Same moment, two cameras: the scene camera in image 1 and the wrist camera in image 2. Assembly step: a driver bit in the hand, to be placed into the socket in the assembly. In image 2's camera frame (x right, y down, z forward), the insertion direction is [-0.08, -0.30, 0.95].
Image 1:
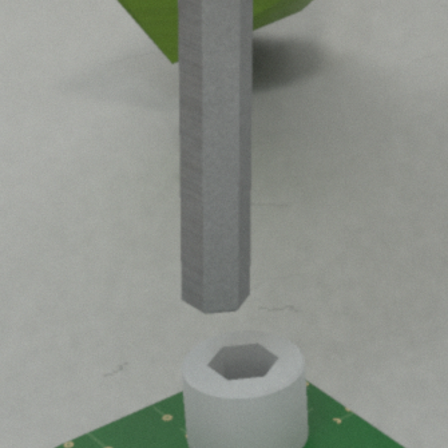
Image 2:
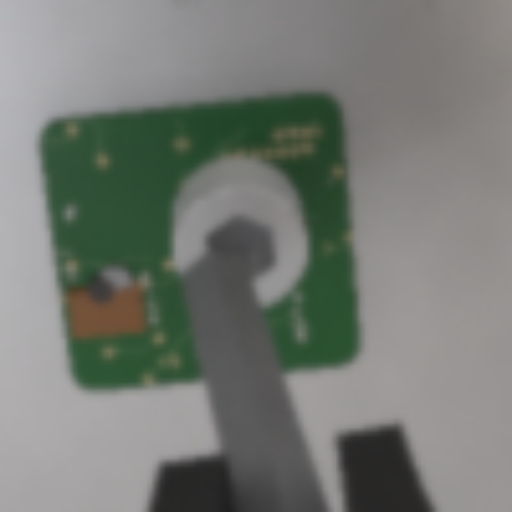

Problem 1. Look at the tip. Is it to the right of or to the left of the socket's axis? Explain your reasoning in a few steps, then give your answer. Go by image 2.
Tip at (215, 283), socket at (241, 250)
Gap along the axis ≈ 10.5 mm
Pushed straight in, it lands at (213, 250)
Its miss has a component of 27.5 px to the left
Scale that way ≈ 8.27 px/mm
Offset = 27.5 / 8.27 = 3.3 mm
So: Left
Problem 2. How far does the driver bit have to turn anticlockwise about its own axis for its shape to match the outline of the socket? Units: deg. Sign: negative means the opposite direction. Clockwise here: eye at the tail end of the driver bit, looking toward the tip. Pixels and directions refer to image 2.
-5
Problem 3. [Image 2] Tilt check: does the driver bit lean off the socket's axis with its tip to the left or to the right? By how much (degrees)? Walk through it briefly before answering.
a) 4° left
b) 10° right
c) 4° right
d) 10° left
Tip at (215, 283)
50 mm back along its center line: (273, 487)
If it were straight, that would be at (232, 491)
The difference has a component of 41.6 px to the right
At about 11.27 px/mm, that's 41.6 / 11.27 = 3.7 mm
Its tail end leans asin(3.7 / 50) = 4° that way, so its tip points to the left
So: a
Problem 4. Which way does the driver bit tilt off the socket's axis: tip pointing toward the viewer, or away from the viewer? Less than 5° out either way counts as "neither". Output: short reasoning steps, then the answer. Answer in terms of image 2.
Tip at (215, 283)
50 mm back along its center line: (273, 487)
If it were straight, that would be at (232, 491)
The difference has a component of 0.4 px away from the viewer
At about 9.83 px/mm, that's 0.4 / 9.83 = 0.0 mm
Its tail end leans asin(0.0 / 50) = 0° that way
So: neither
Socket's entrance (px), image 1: (243, 361)
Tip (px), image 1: (215, 300)
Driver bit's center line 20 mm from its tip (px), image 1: (215, 156)
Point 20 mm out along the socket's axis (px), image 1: (234, 227)
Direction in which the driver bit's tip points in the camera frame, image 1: [-0.04, 0.90, 0.44]
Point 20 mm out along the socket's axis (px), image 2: (248, 314)
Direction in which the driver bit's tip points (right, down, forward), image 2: [-0.15, -0.29, 0.94]
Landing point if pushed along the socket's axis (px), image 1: (220, 369)
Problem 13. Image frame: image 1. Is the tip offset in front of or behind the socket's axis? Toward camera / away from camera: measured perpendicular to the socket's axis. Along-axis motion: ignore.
In front
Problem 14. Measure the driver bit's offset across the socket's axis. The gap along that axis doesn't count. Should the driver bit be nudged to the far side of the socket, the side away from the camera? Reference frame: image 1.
Yes
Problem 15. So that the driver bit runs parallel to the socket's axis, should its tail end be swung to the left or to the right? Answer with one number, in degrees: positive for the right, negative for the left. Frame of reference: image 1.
-4
